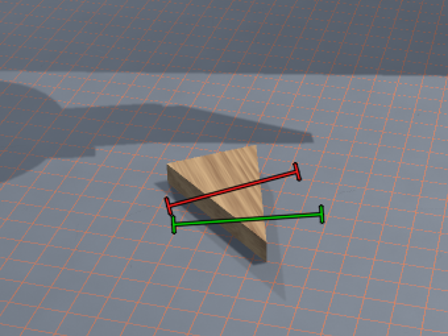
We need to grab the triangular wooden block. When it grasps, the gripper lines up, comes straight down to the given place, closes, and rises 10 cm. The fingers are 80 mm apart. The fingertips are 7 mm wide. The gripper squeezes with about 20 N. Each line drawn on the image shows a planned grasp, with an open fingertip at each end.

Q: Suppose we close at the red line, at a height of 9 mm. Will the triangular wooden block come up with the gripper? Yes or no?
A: Yes
